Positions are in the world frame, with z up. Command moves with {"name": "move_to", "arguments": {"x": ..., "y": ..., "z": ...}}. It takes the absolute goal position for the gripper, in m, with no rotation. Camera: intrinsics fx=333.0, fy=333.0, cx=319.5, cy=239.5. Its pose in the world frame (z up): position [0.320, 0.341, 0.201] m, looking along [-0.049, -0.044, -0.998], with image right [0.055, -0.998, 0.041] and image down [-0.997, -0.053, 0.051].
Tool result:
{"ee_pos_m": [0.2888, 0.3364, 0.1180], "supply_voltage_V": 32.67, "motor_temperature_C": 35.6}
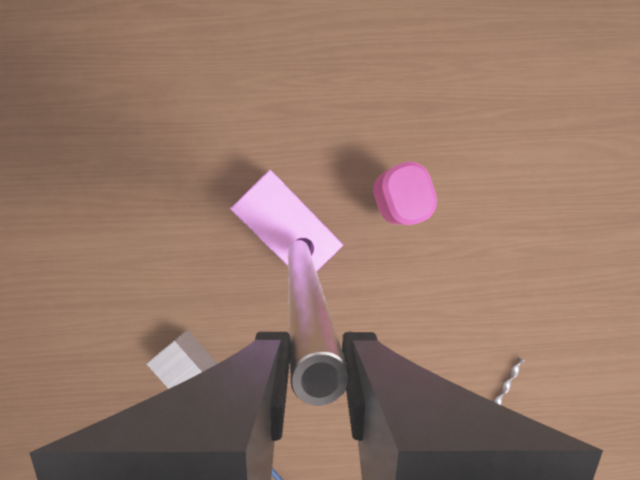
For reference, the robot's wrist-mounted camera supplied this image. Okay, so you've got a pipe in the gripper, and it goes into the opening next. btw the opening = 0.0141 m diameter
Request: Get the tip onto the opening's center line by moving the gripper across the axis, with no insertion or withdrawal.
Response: {"name": "move_to", "arguments": {"x": 0.2885, "y": 0.3330, "z": 0.1178}}
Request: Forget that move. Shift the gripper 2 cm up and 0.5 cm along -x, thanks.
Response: {"name": "move_to", "arguments": {"x": 0.2838, "y": 0.3364, "z": 0.1380}}
